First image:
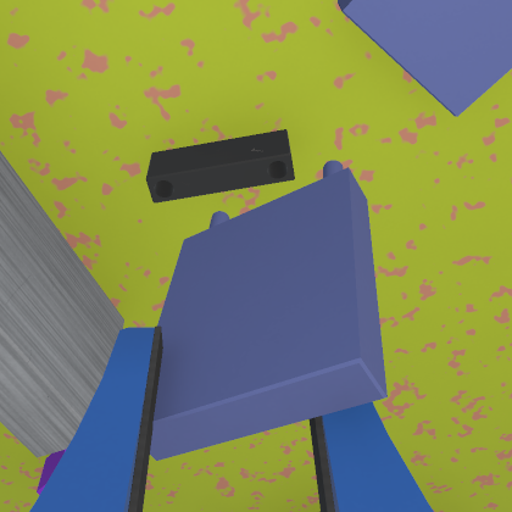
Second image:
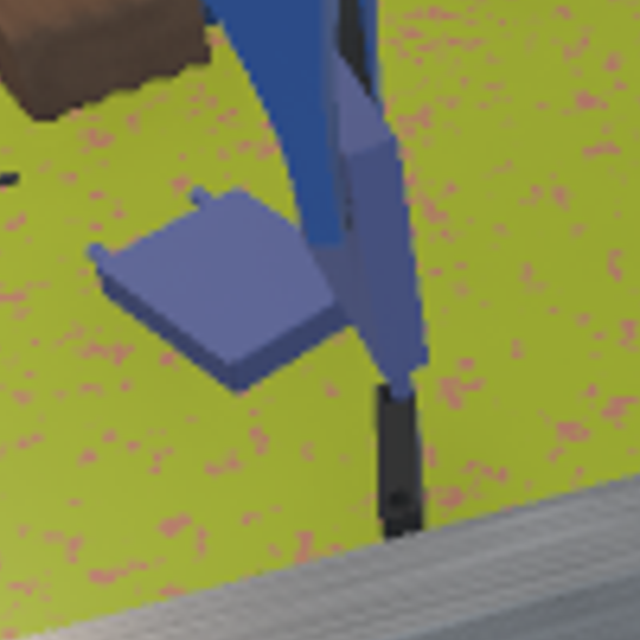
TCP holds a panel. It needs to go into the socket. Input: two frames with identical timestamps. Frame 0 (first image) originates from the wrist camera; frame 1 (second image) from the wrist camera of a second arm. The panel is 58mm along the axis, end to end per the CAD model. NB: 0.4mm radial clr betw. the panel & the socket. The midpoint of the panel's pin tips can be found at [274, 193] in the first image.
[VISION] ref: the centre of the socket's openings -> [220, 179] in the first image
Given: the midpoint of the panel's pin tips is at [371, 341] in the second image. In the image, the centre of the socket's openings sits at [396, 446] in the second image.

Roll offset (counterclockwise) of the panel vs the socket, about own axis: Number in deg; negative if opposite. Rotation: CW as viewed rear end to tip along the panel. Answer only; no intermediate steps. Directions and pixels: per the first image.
21
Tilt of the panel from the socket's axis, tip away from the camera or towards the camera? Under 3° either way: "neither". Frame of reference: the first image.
neither
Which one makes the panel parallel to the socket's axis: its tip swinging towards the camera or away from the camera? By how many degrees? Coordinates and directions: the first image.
away, 1°
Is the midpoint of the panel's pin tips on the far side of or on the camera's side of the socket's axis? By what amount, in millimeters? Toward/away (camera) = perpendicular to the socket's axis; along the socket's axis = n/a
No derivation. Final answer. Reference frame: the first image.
camera's side, 4 mm
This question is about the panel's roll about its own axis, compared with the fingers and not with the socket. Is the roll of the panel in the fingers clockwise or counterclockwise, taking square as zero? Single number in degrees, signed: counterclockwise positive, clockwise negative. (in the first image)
32
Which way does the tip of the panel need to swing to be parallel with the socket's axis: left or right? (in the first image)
left
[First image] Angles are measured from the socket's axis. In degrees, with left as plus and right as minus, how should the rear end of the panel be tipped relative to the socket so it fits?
-7°
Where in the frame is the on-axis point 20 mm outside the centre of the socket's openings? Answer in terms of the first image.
[218, 227]
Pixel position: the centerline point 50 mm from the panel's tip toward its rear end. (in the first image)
[252, 374]
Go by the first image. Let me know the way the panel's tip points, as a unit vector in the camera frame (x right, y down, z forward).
[0.12, -0.57, 0.81]
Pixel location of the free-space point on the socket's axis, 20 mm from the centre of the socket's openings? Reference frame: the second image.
[383, 360]
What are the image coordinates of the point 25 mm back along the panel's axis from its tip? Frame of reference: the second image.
[353, 237]
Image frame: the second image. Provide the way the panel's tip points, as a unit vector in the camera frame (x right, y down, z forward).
[0.04, 0.56, 0.83]
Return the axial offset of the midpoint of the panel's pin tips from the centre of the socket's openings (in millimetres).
14 mm
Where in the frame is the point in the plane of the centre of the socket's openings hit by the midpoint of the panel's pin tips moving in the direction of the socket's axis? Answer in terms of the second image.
[381, 400]
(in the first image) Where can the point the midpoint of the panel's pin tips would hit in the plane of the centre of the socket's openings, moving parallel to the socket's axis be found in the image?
[271, 161]
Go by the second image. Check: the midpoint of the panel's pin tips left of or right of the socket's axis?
left
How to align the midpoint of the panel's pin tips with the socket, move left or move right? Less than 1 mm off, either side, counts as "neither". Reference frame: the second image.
right
